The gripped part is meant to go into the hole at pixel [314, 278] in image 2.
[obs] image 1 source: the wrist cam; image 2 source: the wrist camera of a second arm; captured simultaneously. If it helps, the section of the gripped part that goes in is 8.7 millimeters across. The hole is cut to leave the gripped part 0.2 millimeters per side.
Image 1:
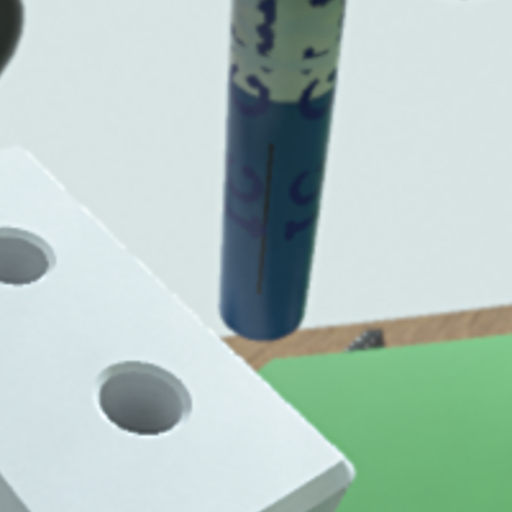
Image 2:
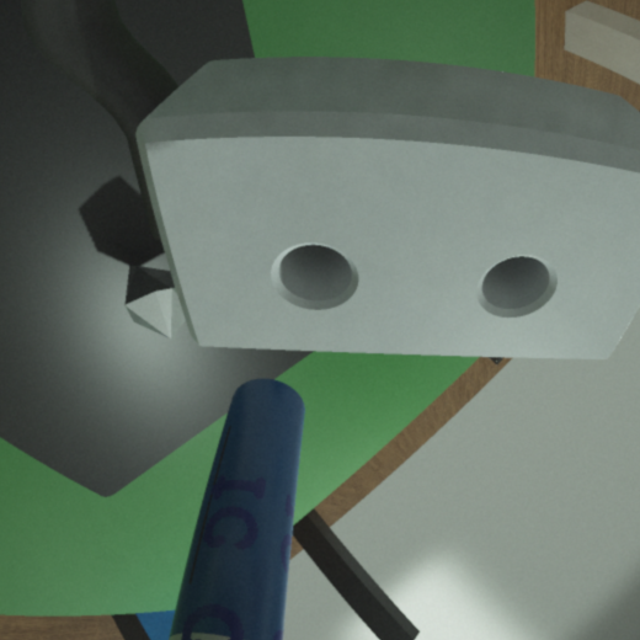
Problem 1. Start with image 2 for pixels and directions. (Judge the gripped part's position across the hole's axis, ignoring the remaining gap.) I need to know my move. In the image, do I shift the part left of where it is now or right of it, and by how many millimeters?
Right of it, 3 mm

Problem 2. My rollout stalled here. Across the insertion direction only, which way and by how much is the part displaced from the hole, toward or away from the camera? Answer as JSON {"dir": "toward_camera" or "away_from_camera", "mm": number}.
{"dir": "away_from_camera", "mm": 9}

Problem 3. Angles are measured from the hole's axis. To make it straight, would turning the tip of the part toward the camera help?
Yes
